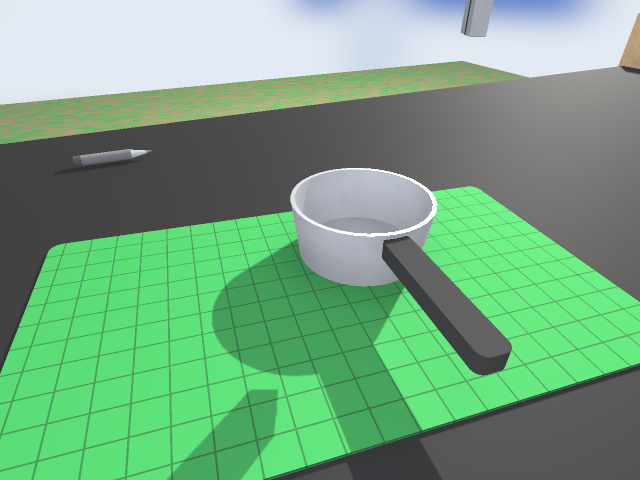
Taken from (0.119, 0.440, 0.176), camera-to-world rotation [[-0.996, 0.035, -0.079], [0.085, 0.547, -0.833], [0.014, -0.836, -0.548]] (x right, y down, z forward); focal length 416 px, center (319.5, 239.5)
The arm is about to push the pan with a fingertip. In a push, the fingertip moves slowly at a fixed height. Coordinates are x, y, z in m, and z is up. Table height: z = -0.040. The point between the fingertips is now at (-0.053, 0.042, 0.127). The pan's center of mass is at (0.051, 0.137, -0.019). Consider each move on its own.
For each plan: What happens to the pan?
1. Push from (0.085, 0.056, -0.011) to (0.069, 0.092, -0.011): It slides along with almost no turn.
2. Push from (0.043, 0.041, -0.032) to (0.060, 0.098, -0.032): It slides, and turns counterclockwise by about 10° (seen from above).
